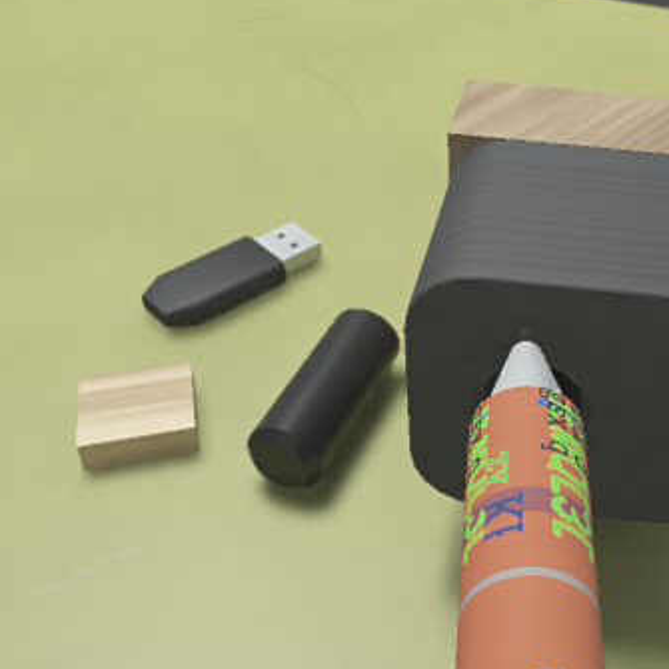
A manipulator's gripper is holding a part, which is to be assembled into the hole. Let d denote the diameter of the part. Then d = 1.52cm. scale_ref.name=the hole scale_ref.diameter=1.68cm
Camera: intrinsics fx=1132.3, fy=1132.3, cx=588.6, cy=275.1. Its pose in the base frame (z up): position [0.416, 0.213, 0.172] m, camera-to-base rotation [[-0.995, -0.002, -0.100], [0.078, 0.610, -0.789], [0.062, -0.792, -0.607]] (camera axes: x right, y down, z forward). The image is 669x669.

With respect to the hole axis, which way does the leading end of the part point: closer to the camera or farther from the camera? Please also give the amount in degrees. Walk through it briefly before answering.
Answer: Leading end at (525, 332)
50 mm back along its center line: (528, 568)
If it were straight, that would be at (472, 608)
The difference has a component of 42.9 px closer to the camera
At about 5.44 px/mm, that's 42.9 / 5.44 = 7.9 mm
Its tail end leans asin(7.9 / 50) = 9° that way, so its leading end points farther from the camera
Answer: 9° farther
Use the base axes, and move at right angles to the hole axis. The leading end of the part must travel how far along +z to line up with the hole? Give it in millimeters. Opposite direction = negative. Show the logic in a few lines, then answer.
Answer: Move right ≈ 3.1 mm, along [-0.98, 0.16, -0.10]
Move farther from the camera ≈ 20.4 mm, along [0.10, -0.02, -0.99]
z: 3.1 × -0.1 + 20.4 × -0.99 = -20.5 mm
Answer: -20.5
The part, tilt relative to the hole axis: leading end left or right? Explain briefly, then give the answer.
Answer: Leading end at (525, 332)
50 mm back along its center line: (528, 568)
If it were straight, that would be at (472, 608)
The difference has a component of 47.6 px right
At about 8.76 px/mm, that's 47.6 / 8.76 = 5.4 mm
Its tail end leans asin(5.4 / 50) = 6° that way, so its leading end points left
Answer: Left
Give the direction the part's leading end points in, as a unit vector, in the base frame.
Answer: [-0.03, -0.99, -0.15]
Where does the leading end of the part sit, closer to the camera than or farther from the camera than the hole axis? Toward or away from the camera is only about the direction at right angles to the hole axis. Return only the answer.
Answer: Closer
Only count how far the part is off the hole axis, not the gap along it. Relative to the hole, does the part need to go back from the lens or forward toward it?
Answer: Back from the lens, 20.4 mm.
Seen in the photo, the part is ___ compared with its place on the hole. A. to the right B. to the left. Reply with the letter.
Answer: B
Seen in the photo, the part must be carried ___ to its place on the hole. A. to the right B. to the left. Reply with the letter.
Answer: A
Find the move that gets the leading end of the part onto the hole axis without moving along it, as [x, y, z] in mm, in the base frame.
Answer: [-1.0, 0.2, -20.6]
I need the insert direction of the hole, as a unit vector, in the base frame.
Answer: [-0.16, -0.99, 0.00]
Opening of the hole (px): (532, 406)
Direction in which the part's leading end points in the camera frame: [-0.06, -0.49, 0.87]
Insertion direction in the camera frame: [0.08, -0.60, 0.79]
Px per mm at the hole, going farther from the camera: 4.3
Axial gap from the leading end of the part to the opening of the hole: 5.4 mm
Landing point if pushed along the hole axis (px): (530, 309)
